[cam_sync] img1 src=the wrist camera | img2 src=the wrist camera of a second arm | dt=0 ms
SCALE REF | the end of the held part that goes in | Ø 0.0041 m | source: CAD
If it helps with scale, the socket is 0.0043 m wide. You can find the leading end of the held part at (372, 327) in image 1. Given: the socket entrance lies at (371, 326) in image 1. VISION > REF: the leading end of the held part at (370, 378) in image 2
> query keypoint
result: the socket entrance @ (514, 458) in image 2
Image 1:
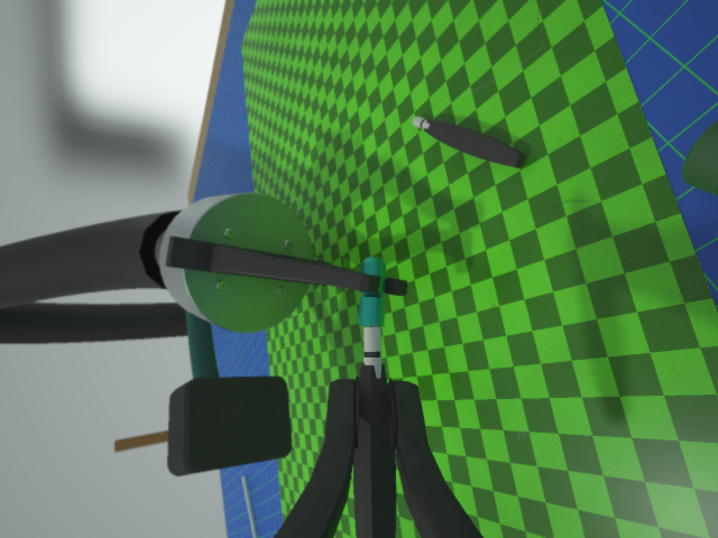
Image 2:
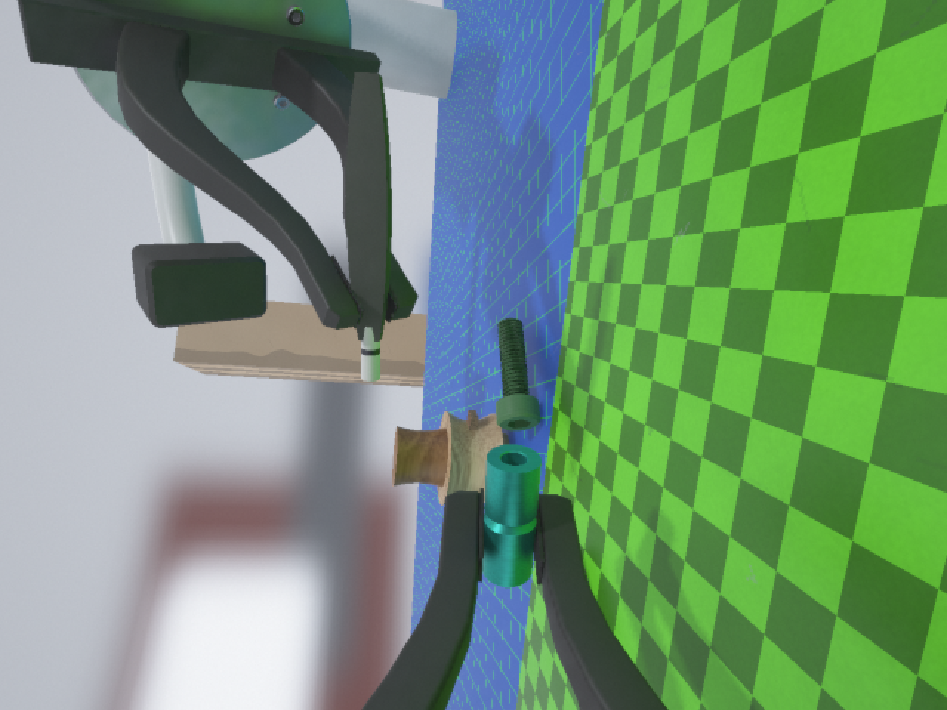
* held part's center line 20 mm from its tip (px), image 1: (373, 413)
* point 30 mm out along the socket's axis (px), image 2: (526, 273)
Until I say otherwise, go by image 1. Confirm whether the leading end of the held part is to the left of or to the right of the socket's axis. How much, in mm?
right, 0.2 mm
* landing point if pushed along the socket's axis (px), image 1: (372, 326)
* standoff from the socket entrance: 0.3 mm
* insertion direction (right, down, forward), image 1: [0.04, -0.99, 0.14]
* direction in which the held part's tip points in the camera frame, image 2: [-0.05, 0.96, 0.28]
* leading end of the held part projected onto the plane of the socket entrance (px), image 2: (370, 379)
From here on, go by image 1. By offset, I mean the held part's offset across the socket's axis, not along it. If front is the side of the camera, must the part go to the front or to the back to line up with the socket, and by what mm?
To the back, 42.3 mm.
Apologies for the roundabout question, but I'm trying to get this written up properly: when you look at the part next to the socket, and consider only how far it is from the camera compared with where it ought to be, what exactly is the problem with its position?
It's too close to the camera
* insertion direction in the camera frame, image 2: [-0.03, 0.94, 0.34]
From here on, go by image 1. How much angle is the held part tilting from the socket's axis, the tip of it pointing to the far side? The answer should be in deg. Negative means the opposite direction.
+2
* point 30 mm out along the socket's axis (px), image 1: (368, 415)
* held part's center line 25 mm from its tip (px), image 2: (369, 262)
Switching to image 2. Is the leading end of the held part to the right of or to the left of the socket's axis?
left
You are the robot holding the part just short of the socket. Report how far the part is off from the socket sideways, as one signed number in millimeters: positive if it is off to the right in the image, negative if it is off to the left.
-26.5 mm
